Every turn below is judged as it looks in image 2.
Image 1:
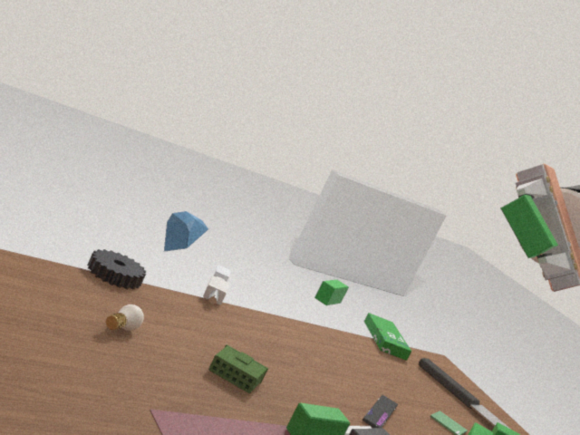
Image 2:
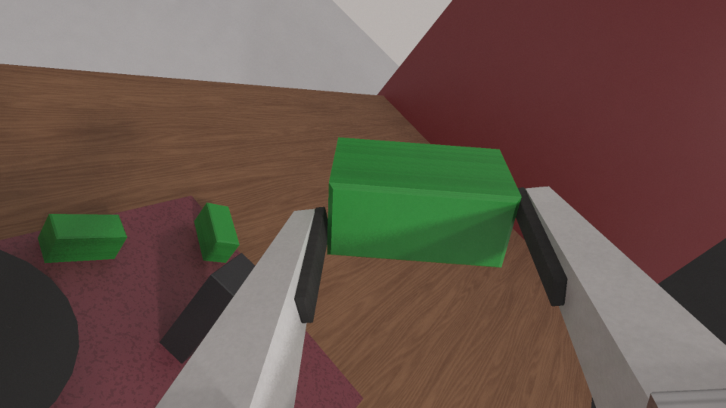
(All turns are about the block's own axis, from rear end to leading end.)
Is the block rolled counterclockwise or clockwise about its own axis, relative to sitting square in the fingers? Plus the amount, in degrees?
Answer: 12° clockwise
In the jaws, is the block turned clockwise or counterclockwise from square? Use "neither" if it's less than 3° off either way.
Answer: Clockwise
